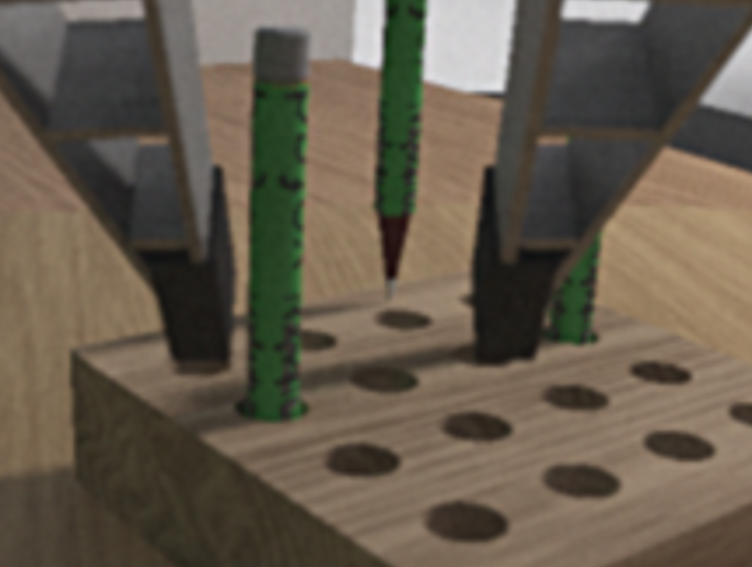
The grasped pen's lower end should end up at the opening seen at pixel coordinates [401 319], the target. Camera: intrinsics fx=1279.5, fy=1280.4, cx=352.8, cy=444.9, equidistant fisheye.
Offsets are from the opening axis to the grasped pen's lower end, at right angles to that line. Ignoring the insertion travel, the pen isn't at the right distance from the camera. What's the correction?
Bring it closer to the camera.

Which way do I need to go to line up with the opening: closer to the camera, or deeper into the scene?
Closer to the camera.

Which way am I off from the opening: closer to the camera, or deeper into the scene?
Deeper into the scene.

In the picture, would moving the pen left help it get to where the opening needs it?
No
